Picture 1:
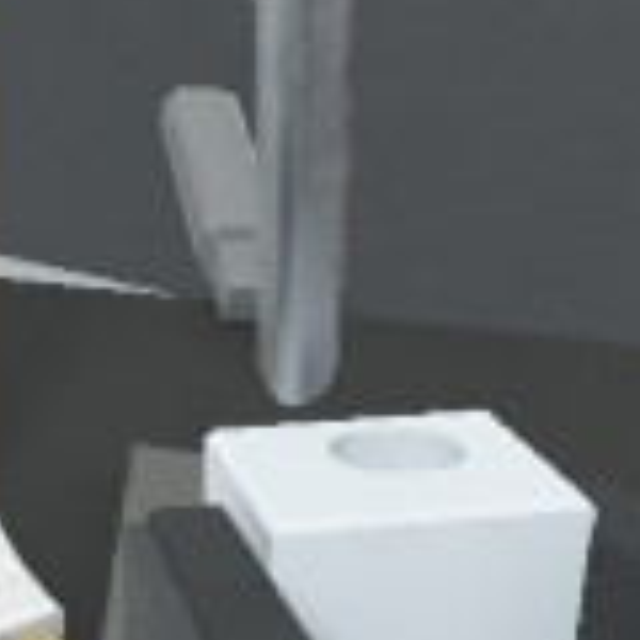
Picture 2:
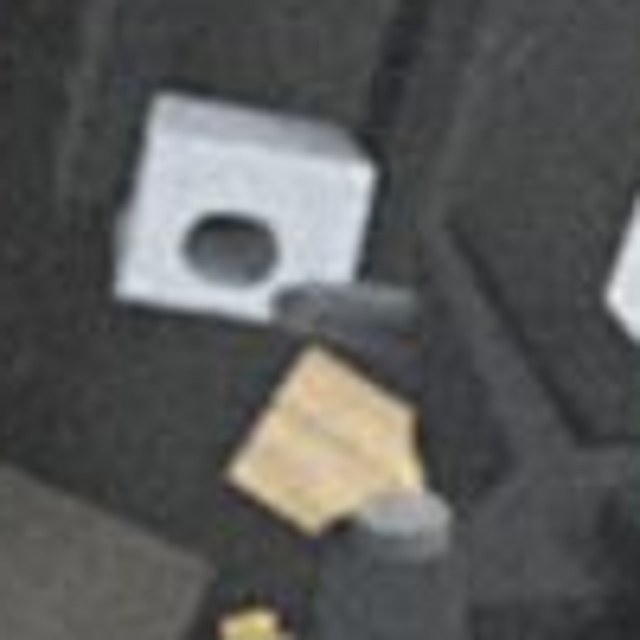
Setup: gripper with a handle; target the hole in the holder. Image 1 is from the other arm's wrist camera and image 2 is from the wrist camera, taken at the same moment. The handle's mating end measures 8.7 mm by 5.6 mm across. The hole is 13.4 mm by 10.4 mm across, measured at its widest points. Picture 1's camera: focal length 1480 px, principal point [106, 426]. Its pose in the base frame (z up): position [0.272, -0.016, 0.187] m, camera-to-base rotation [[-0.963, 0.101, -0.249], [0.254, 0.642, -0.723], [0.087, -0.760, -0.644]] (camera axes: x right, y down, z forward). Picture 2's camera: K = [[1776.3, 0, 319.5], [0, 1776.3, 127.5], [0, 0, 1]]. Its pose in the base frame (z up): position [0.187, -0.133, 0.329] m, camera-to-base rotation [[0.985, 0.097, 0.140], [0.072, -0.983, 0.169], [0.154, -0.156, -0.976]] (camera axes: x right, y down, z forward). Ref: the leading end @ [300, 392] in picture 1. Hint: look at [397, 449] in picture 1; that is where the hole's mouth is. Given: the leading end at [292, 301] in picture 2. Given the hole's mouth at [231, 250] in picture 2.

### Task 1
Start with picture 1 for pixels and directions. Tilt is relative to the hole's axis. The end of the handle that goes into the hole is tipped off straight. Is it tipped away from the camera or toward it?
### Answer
away

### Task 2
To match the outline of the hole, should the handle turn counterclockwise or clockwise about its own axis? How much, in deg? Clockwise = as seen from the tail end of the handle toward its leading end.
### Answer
22° clockwise

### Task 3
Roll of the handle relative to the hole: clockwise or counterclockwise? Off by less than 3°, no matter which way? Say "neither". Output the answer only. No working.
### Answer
Counterclockwise

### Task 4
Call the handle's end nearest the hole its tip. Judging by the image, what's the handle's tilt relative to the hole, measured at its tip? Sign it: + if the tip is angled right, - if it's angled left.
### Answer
2°

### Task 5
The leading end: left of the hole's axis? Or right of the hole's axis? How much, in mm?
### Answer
9.6 mm left

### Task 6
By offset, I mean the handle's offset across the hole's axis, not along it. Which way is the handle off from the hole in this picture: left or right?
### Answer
left
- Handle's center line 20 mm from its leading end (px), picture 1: [302, 208]
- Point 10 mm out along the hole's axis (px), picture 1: [405, 351]
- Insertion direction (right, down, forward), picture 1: [0.00, 0.92, 0.38]
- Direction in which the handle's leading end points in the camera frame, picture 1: [0.07, 0.80, 0.60]
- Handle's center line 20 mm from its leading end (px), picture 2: [336, 309]
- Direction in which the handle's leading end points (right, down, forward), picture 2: [-0.28, 0.04, 0.96]
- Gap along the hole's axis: 4.9 mm
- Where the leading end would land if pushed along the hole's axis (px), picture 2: [288, 291]
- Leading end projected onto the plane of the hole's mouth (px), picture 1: [297, 439]

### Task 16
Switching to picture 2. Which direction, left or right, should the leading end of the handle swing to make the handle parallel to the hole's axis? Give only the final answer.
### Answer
Right
